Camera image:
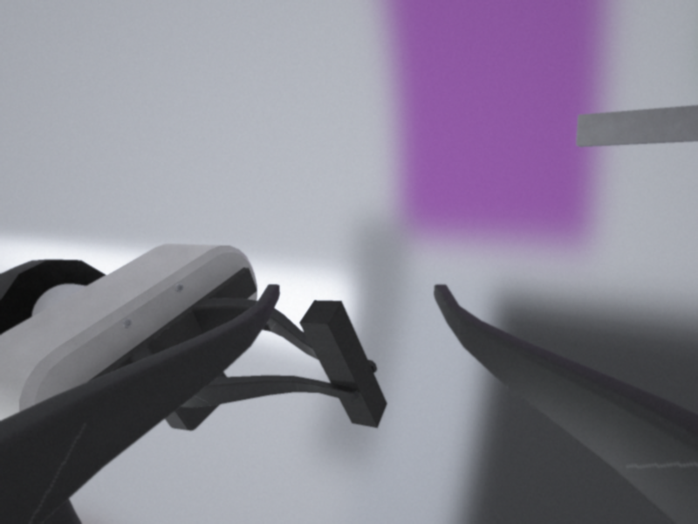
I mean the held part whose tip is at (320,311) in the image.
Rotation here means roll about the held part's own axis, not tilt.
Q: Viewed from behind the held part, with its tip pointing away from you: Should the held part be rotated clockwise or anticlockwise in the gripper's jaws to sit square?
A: anticlockwise
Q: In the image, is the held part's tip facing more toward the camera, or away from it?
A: toward
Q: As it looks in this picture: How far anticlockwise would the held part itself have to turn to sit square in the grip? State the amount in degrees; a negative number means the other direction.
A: -5
